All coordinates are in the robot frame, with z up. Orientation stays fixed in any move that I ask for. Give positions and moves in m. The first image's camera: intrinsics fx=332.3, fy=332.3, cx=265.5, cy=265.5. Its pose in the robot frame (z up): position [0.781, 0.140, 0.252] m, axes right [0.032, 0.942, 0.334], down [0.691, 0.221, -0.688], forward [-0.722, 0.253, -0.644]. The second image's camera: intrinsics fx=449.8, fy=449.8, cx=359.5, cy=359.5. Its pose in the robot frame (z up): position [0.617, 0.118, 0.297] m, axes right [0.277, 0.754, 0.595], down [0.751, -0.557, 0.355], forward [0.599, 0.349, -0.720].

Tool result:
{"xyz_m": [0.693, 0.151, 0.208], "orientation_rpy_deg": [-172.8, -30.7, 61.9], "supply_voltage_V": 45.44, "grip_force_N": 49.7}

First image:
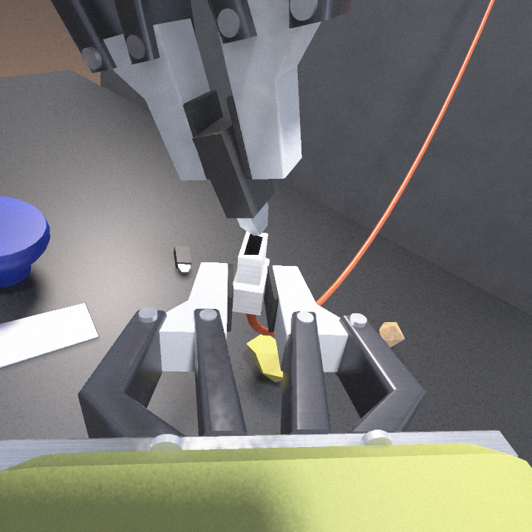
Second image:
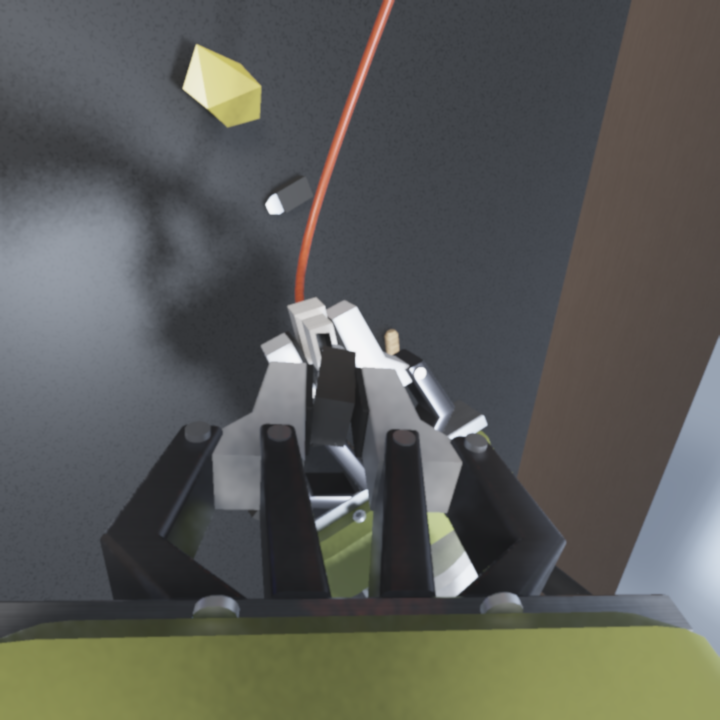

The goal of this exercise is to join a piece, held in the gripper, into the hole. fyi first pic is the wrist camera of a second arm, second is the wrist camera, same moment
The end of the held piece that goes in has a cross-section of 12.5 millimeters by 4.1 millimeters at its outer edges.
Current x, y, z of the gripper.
[0.693, 0.151, 0.208]
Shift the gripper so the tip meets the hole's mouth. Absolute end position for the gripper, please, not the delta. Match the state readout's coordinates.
[0.694, 0.150, 0.202]
